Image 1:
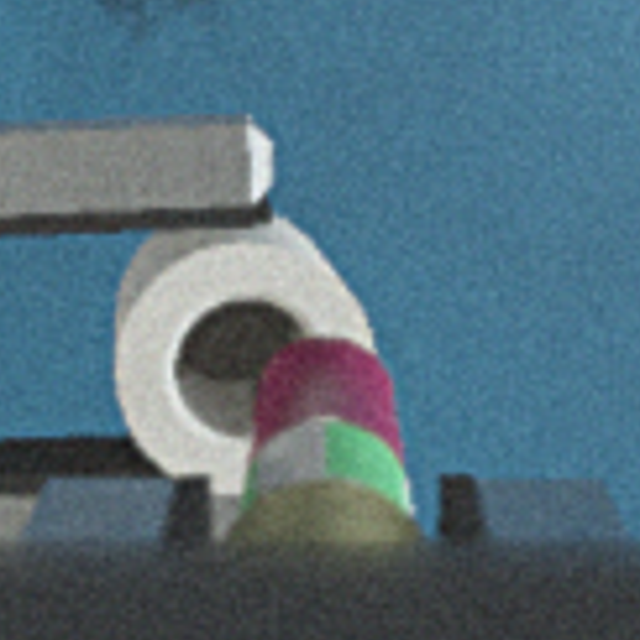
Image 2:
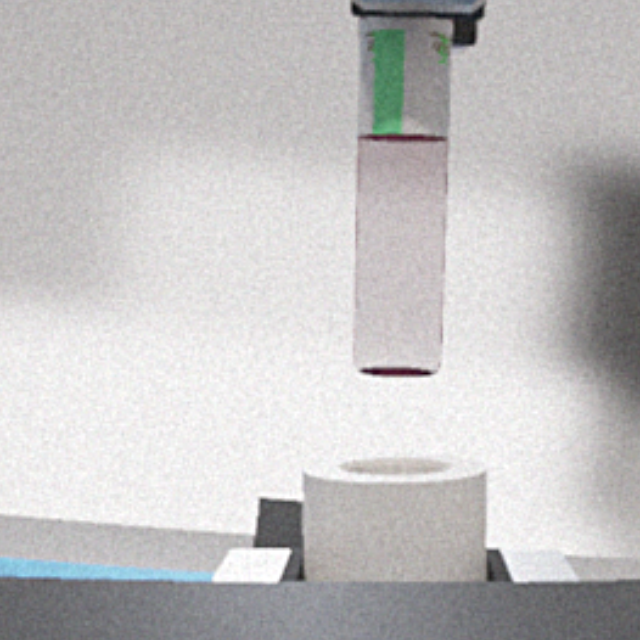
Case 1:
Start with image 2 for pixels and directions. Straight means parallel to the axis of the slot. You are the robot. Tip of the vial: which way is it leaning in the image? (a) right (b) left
b
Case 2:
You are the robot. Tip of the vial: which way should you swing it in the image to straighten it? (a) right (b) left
a
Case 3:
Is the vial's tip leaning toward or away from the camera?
It's leaning away from the camera.
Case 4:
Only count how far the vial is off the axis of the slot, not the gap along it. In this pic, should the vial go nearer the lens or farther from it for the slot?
Nearer
